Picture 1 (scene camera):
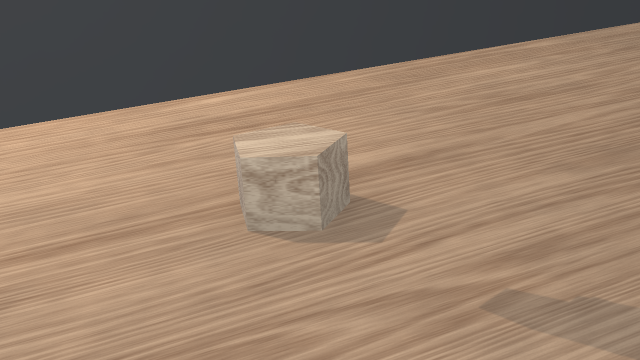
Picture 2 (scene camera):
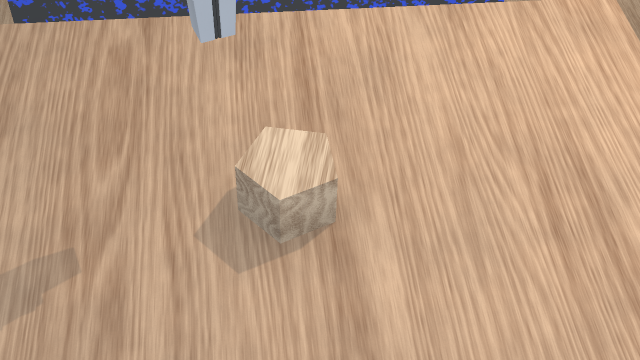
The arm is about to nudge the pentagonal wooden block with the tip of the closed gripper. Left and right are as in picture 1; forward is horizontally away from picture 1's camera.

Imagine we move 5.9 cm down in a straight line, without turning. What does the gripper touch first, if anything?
Nothing
